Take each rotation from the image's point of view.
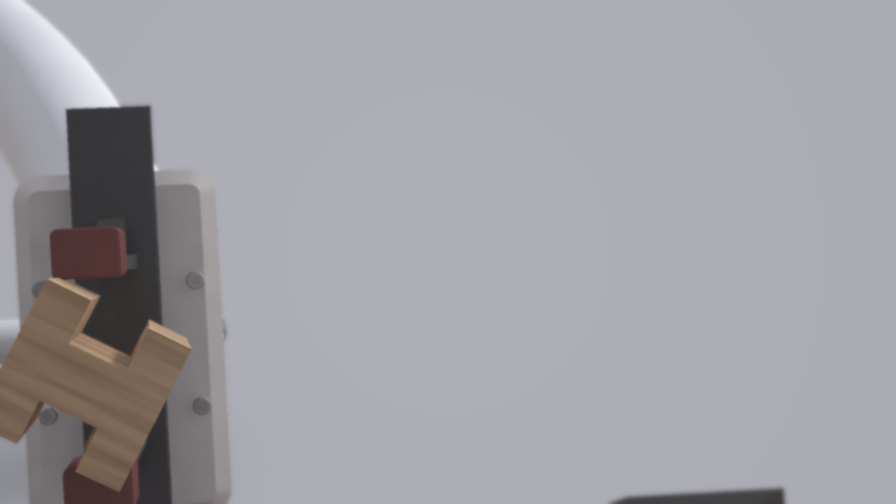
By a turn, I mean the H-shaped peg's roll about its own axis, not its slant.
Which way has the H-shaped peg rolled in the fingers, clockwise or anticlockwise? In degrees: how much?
Clockwise, 30 deg
